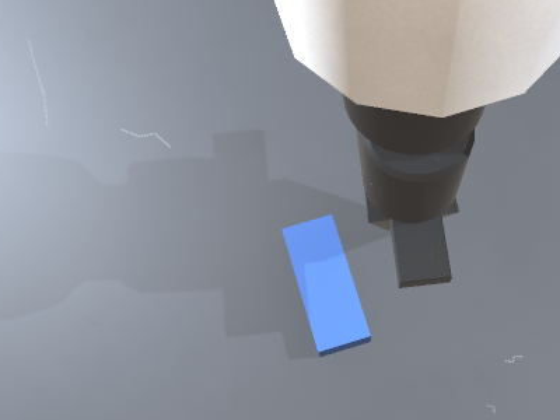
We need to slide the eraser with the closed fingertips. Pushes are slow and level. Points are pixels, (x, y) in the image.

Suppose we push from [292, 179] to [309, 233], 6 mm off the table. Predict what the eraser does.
It slides along with almost no turn.
